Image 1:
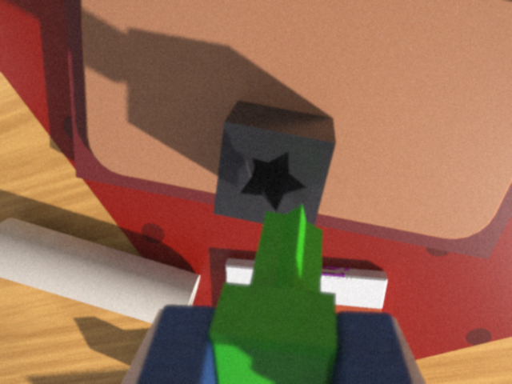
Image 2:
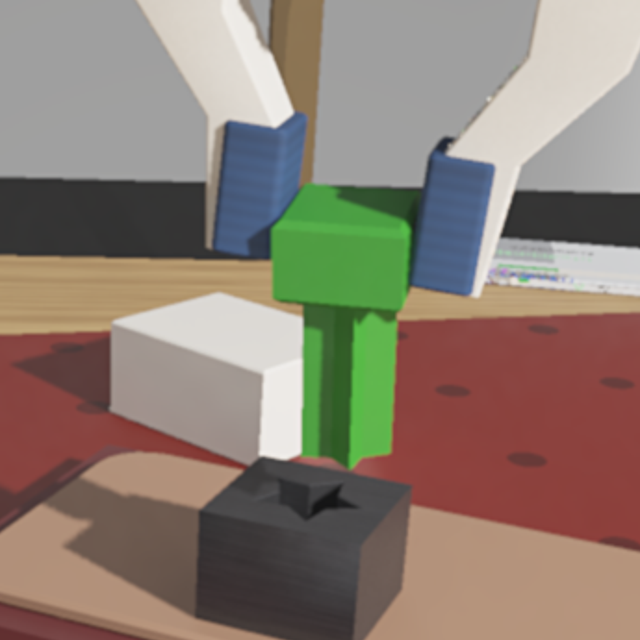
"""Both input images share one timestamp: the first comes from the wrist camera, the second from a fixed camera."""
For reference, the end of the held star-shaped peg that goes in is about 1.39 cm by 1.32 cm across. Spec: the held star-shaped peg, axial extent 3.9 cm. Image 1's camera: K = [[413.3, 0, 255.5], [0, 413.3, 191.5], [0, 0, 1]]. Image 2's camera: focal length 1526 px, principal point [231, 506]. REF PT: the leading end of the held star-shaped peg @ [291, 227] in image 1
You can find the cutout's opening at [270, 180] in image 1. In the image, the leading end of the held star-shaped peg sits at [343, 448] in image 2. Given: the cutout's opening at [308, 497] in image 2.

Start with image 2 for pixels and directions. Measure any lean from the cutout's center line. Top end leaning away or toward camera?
toward
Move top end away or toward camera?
away
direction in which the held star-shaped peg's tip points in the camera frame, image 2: [0.01, 0.87, 0.50]
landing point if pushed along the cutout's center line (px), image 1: [293, 203]
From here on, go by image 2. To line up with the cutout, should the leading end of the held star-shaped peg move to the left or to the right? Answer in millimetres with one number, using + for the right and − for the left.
-5
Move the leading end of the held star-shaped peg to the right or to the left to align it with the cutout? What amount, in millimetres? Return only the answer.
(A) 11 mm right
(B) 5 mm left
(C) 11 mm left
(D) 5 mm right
B
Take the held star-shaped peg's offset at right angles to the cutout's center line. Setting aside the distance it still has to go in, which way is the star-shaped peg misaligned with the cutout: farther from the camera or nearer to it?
Nearer
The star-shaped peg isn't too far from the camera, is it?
No, it isn't.
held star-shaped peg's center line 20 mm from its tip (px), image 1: [282, 292]
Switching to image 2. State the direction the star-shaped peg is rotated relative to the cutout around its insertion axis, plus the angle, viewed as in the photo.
counterclockwise, 9°
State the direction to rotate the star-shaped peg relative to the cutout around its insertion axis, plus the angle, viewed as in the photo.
clockwise, 9°
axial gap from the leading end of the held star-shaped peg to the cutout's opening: 12 mm
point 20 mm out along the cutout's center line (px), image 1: [261, 222]
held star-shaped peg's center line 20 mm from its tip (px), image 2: [347, 328]
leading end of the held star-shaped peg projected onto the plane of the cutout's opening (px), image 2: [338, 517]
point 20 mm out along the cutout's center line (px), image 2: [316, 380]
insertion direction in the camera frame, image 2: [-0.04, 0.91, 0.41]
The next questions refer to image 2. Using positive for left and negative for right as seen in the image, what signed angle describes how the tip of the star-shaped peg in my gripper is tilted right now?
-2°
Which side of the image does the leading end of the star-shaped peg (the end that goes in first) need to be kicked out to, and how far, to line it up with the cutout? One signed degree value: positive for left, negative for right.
2°
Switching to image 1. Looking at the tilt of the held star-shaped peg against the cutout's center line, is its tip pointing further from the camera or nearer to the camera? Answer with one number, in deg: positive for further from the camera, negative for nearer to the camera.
-6
